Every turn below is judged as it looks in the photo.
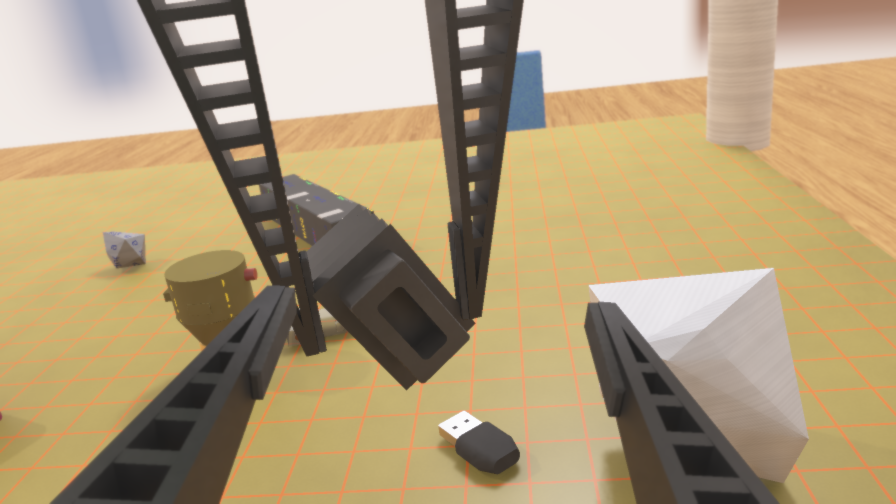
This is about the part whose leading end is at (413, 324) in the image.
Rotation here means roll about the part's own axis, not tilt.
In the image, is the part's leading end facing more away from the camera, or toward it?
toward
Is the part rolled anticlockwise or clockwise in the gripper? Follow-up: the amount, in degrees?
anticlockwise, 30 degrees
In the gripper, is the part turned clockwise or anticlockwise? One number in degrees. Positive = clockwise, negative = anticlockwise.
-30
